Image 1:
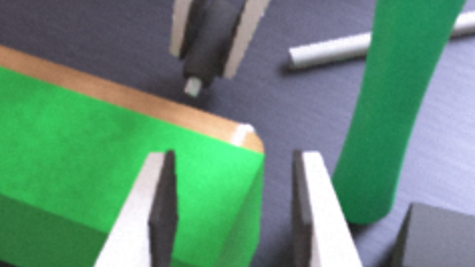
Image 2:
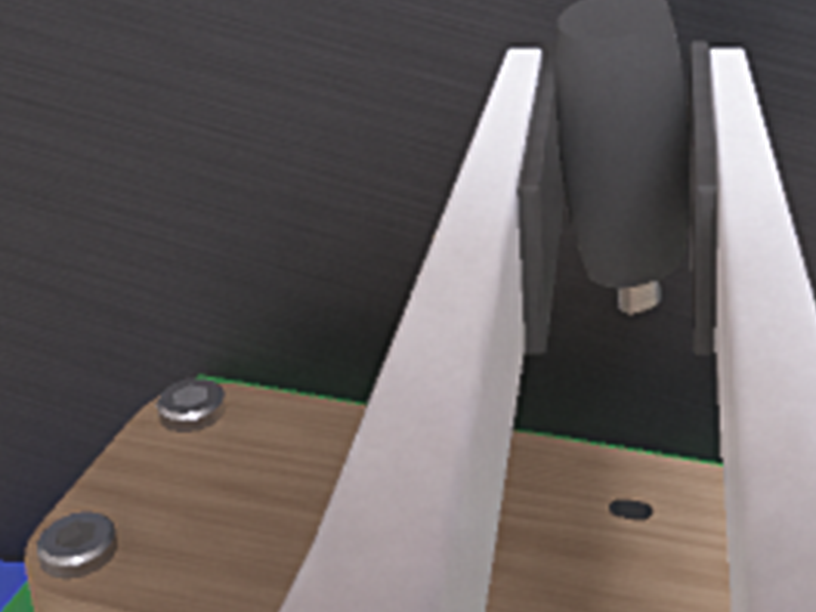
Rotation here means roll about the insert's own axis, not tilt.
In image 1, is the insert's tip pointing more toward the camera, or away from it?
toward
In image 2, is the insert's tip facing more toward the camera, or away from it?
away
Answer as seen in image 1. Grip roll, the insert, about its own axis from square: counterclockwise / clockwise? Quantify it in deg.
clockwise, 23°
